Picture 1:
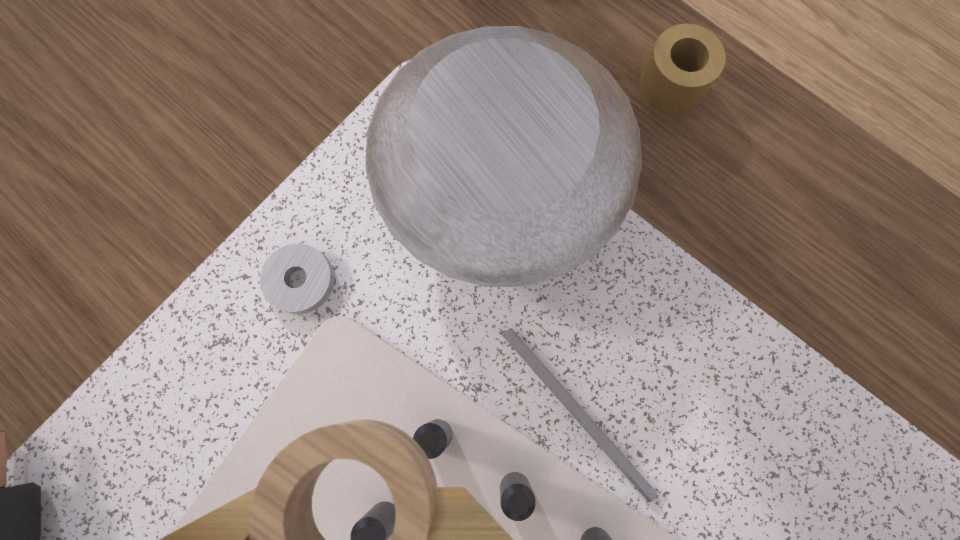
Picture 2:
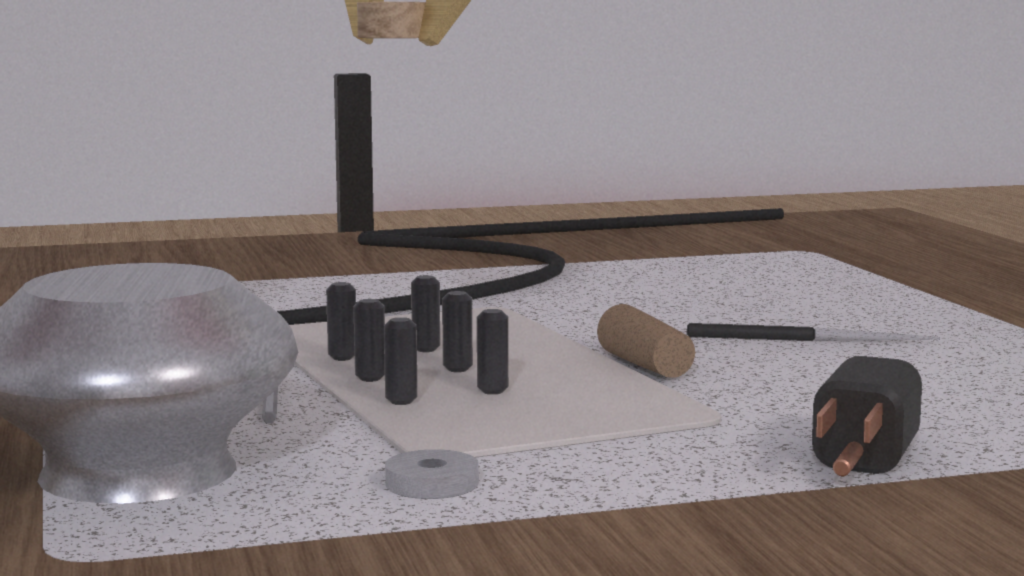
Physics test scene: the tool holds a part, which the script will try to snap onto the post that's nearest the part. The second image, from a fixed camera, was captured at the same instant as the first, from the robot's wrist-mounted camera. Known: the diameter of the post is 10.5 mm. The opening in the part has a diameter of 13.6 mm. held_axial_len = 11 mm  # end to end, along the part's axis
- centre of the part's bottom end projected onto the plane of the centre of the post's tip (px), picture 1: (431, 441)
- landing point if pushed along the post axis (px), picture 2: (398, 319)
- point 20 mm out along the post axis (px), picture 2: (399, 257)
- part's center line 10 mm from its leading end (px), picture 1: (340, 516)
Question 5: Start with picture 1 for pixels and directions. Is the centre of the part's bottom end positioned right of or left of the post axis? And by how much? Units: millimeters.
1 mm right
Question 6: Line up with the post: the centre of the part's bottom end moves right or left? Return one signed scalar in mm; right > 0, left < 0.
-1
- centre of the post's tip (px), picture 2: (400, 319)
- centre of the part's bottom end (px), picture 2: (393, 37)
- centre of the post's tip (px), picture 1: (429, 441)
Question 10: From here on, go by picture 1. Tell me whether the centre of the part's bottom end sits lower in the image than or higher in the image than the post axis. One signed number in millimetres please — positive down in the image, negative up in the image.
0
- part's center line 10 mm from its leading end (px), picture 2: (393, 4)
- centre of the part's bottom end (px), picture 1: (360, 500)
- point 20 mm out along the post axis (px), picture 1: (420, 448)
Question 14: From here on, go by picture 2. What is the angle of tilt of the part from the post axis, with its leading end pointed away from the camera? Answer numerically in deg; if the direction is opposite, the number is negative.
0
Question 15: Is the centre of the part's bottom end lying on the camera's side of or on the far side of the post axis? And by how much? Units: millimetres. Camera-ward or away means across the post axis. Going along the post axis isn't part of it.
1 mm to the far side
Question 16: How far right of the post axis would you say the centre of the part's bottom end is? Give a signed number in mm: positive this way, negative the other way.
-1
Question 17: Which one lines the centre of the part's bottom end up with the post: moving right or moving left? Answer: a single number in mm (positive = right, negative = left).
+1
